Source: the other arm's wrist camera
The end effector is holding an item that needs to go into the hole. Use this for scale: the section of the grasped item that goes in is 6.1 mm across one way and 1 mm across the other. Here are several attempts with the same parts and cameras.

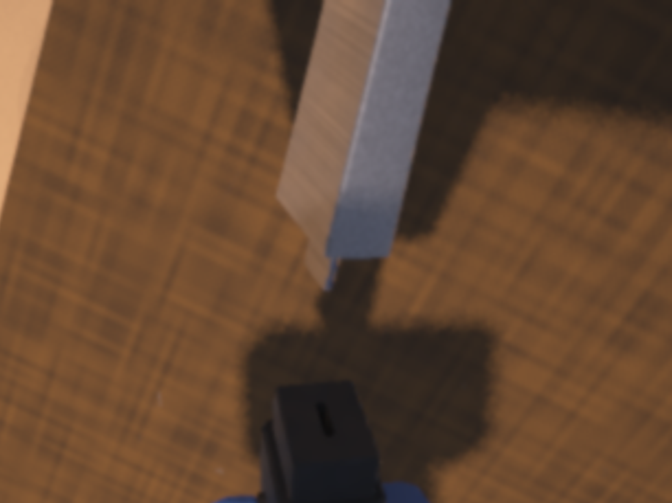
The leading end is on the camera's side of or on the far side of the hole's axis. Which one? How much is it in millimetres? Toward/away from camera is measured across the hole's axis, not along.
Camera's side, 1.0 mm
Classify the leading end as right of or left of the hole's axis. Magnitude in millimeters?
Left, 2.2 mm
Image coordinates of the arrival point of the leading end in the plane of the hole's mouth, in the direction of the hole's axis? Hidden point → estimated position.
(305, 423)

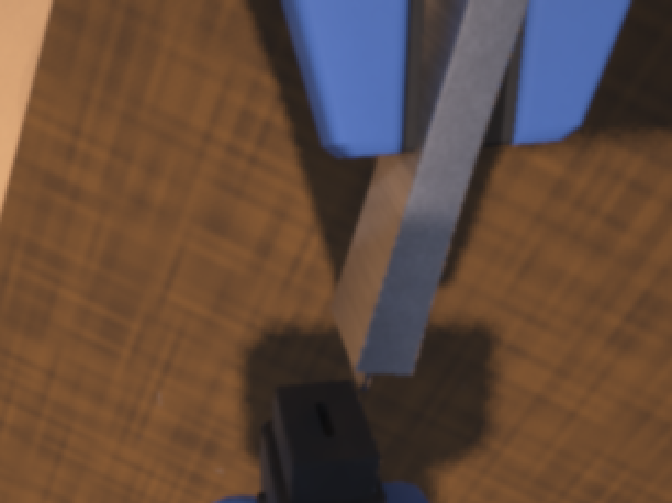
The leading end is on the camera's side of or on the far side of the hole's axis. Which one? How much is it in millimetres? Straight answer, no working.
Far side, 4.5 mm
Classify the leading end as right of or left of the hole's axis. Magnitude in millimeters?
Right, 3.2 mm
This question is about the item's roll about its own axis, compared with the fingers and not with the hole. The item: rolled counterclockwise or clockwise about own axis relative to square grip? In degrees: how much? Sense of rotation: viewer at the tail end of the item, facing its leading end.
0°
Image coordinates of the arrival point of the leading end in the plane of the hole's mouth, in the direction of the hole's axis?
(355, 398)

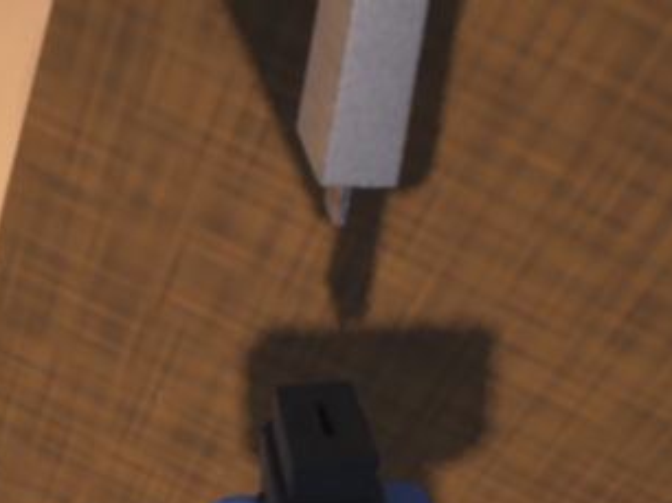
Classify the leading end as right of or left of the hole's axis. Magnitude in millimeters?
Left, 1.2 mm
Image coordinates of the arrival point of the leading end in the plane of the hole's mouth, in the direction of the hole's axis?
(314, 419)

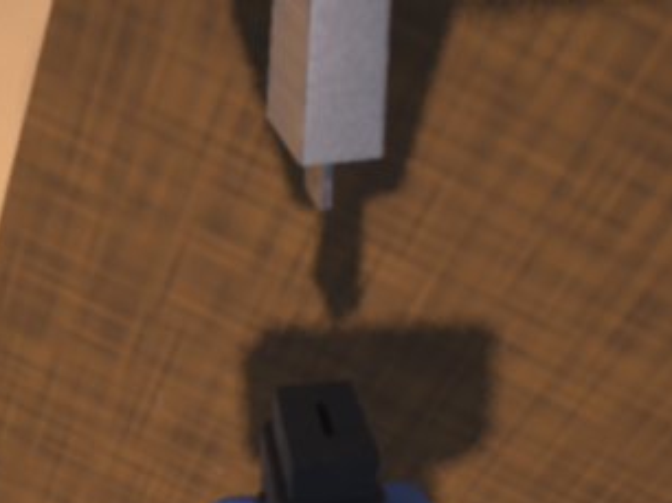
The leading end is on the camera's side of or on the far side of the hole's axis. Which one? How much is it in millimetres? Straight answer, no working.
Camera's side, 3.4 mm
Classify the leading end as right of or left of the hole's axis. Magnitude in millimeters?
Left, 2.8 mm
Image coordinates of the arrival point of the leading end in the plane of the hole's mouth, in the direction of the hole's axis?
(299, 435)

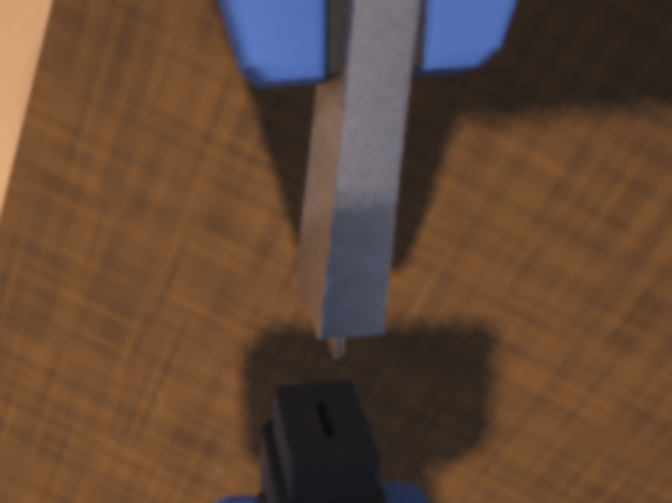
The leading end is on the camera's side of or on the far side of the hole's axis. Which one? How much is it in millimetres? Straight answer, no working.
0.0 mm
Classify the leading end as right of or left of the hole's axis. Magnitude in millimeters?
0.0 mm
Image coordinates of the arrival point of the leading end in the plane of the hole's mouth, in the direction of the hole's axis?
(325, 419)

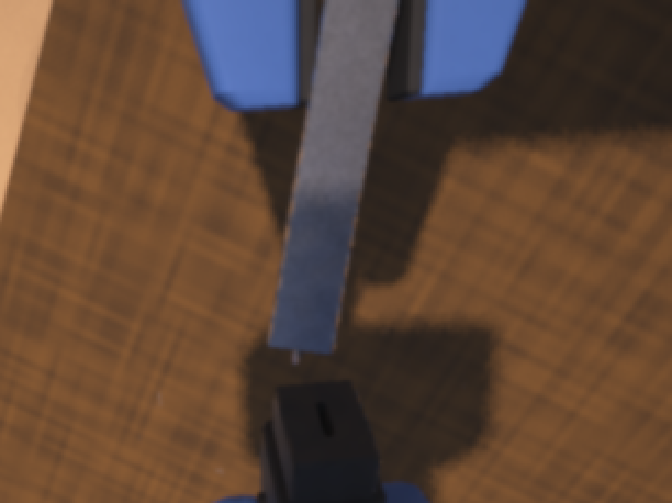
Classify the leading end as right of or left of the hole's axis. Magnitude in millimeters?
Left, 3.8 mm
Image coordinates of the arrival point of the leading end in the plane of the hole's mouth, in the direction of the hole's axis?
(293, 417)

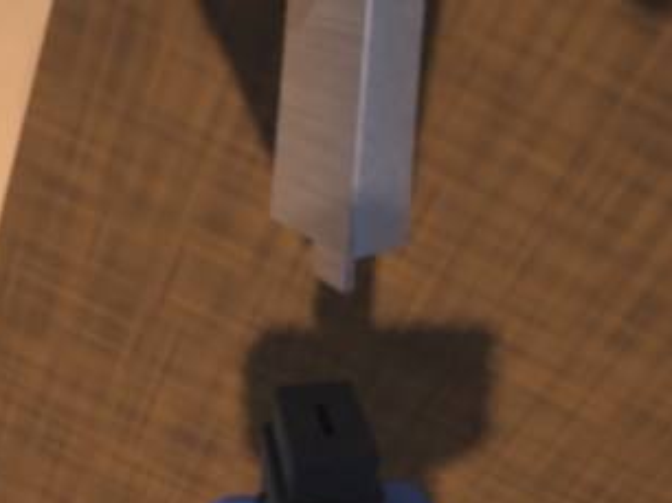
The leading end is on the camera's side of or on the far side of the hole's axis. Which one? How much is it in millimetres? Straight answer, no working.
Camera's side, 1.6 mm
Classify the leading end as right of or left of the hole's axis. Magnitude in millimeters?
Left, 0.8 mm
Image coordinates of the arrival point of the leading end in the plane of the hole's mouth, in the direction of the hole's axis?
(317, 427)

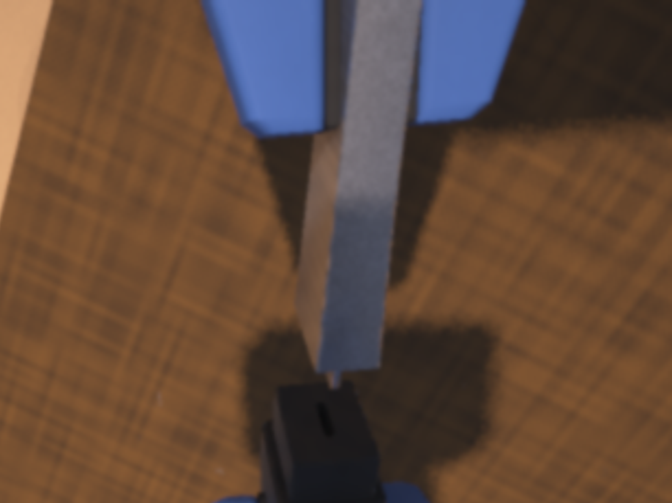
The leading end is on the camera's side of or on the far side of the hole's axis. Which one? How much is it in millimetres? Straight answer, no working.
Camera's side, 0.1 mm
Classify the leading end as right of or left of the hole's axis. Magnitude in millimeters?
0.0 mm
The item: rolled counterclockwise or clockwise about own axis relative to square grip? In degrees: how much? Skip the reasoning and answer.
Clockwise, 1°
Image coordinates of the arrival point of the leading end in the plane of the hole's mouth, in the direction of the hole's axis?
(325, 419)
